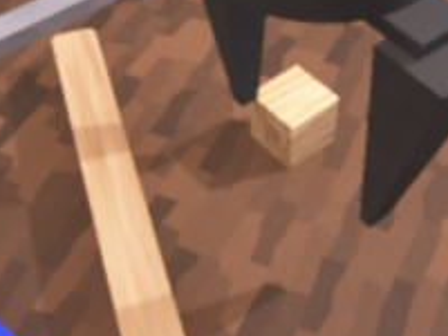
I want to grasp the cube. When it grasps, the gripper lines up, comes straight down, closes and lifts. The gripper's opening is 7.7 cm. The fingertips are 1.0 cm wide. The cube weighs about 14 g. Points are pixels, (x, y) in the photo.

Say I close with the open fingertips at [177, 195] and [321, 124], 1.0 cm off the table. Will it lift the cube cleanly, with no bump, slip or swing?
No
